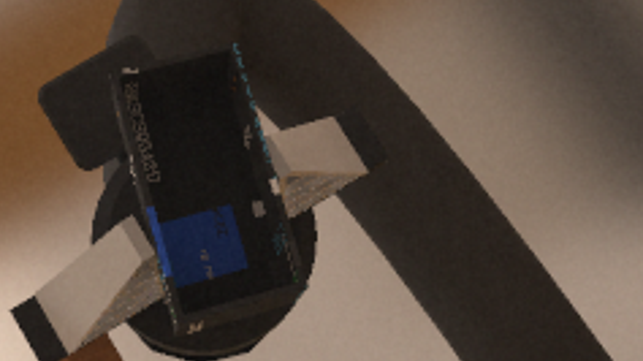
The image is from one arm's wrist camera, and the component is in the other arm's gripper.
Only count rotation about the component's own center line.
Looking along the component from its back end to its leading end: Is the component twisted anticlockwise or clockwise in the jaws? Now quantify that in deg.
16° anticlockwise
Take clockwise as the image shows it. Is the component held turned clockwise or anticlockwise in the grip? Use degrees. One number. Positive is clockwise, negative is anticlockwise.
16
